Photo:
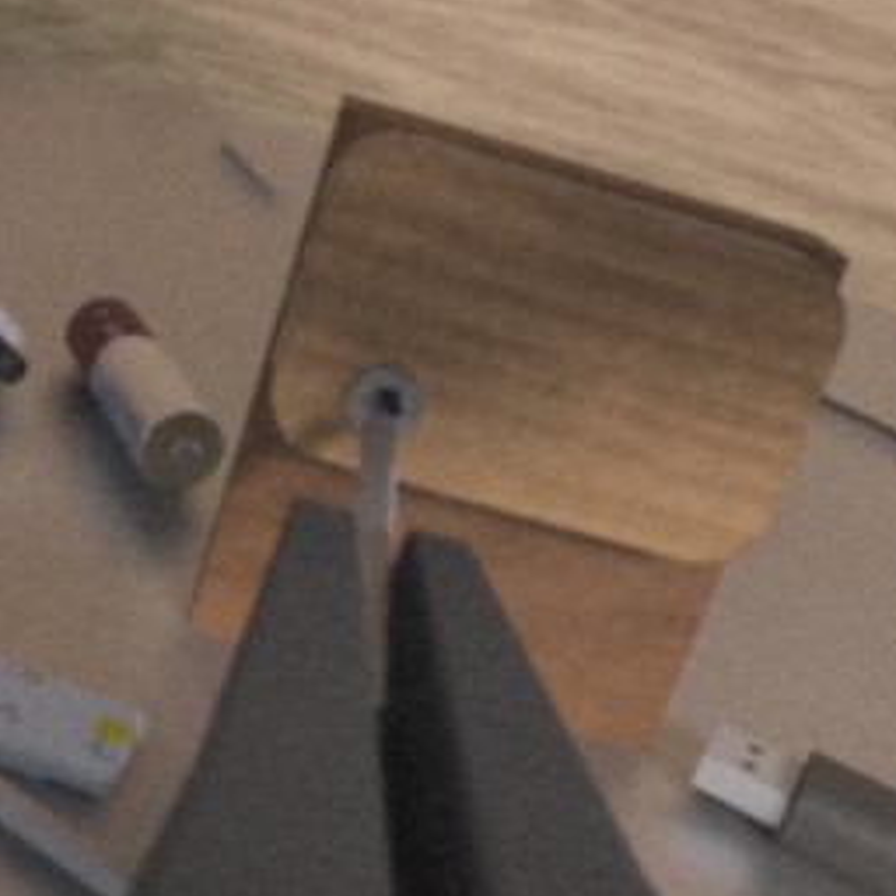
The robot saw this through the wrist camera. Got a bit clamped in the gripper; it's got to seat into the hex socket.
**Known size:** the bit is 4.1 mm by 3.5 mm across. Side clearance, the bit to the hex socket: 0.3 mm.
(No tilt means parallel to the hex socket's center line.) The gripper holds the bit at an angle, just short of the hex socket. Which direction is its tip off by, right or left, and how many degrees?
Right, 3 degrees
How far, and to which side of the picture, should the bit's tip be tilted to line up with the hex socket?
3° to the left
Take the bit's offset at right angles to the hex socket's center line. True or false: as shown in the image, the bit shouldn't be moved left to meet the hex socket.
True
